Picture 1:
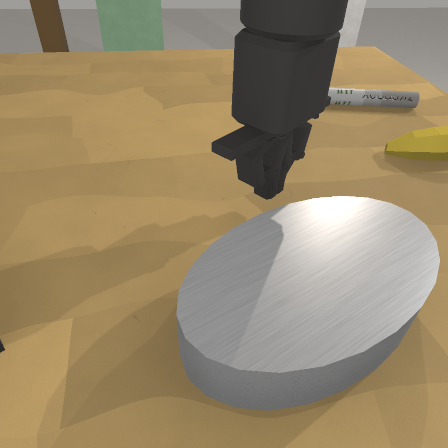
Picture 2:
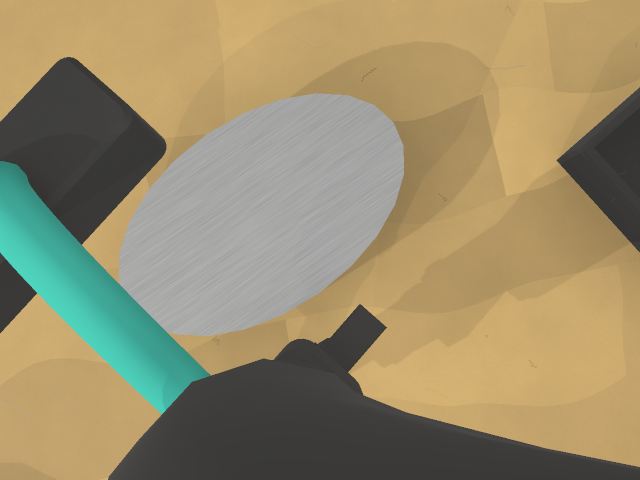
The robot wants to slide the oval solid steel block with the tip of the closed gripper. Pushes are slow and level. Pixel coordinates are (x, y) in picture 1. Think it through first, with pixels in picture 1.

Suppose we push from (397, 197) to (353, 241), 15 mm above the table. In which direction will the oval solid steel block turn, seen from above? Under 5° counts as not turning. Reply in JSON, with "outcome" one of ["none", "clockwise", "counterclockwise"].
Center of mass: (312, 285)
Looking along the push, its line passes 1 mm right of the center of mass.
That leaves almost no lever to turn it.
Answer: {"outcome": "none"}
